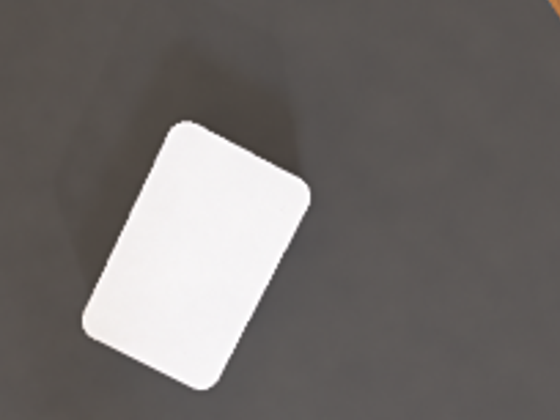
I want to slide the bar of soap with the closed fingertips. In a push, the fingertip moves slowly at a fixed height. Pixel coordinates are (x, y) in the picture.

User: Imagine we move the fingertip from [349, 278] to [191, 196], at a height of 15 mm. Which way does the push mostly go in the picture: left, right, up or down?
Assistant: left

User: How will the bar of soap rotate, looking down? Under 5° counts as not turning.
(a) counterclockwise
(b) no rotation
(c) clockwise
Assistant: a
